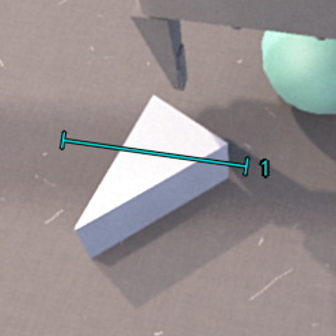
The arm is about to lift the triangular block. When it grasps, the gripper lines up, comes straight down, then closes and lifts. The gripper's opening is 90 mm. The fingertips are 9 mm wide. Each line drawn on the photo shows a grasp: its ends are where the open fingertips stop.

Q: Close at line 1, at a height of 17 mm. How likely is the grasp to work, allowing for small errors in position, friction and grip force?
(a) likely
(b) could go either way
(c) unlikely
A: a
